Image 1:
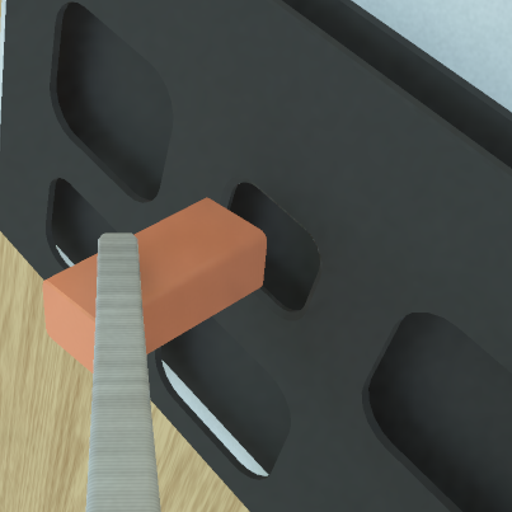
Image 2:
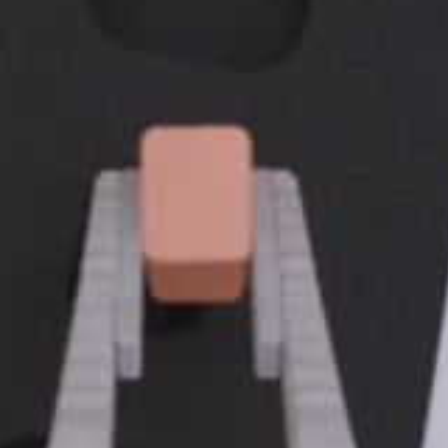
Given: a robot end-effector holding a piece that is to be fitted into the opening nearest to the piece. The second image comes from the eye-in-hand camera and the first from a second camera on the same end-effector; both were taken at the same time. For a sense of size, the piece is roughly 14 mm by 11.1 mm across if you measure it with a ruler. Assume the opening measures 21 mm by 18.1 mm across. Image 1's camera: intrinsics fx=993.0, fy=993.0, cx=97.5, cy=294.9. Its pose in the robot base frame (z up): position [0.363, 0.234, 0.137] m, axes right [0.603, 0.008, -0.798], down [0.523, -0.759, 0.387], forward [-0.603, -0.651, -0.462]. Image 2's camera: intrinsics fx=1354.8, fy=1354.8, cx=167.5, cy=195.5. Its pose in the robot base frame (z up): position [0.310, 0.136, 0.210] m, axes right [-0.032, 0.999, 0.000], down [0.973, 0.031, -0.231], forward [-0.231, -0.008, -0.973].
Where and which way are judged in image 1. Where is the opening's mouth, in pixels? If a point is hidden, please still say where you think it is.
(264, 249)
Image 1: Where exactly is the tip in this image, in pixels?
(233, 241)
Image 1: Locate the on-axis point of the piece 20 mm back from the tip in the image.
(137, 294)
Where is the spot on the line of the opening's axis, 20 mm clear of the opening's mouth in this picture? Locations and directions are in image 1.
(172, 296)
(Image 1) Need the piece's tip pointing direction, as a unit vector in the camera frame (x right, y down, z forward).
[0.78, -0.42, 0.47]
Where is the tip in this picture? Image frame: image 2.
(196, 245)
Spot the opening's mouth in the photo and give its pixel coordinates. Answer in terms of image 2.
(144, 247)
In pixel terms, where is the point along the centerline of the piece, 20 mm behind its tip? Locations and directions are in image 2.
(196, 215)
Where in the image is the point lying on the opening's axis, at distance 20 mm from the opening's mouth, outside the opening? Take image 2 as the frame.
(142, 214)
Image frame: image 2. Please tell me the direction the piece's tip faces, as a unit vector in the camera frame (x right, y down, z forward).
[0.02, 0.20, 0.98]
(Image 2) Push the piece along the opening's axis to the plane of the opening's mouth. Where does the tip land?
(194, 259)
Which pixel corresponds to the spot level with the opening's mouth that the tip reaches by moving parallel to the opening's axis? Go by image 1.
(274, 221)
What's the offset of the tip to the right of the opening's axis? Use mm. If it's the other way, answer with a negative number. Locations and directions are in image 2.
7
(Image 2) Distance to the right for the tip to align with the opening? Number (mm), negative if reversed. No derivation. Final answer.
-7
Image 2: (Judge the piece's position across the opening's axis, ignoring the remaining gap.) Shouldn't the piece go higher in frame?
Yes
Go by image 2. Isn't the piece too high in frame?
No
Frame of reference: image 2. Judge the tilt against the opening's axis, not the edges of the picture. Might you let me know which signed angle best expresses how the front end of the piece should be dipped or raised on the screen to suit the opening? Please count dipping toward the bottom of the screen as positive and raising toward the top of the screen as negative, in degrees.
+2°
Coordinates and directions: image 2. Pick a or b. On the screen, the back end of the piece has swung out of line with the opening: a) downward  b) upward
a
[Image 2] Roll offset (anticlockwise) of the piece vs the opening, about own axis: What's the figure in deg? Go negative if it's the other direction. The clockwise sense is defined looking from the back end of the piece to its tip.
12
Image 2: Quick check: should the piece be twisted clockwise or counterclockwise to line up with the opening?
clockwise
